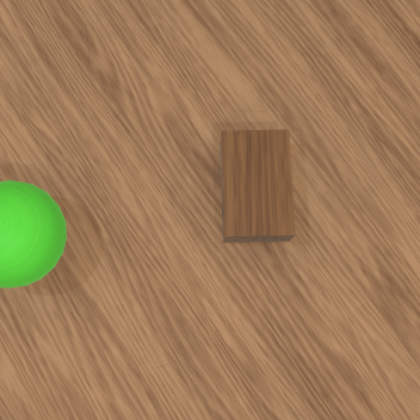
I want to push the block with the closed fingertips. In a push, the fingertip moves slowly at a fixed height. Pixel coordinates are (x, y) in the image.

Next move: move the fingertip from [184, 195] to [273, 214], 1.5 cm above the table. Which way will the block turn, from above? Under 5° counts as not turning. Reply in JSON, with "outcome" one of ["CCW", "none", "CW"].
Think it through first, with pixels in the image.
In the image, it goes mostly right.
The center of mass is at [255, 187].
The push's line passes below the center of mass.
Pushing right, below the center of mass, turns it counterclockwise.
Answer: {"outcome": "CCW"}
